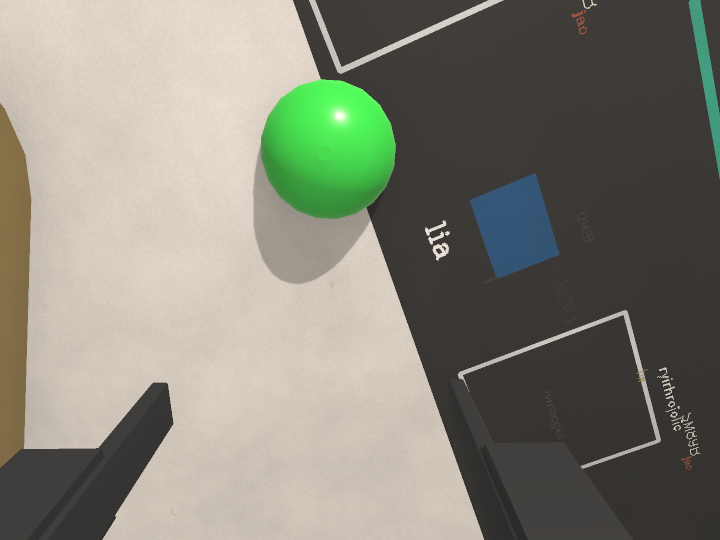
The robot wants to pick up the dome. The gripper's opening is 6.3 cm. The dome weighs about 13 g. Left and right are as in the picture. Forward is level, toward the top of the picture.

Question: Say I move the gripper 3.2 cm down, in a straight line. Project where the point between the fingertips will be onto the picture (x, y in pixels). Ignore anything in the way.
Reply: (319, 340)

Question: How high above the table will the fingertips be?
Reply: 2.9 cm

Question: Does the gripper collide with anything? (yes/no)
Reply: no
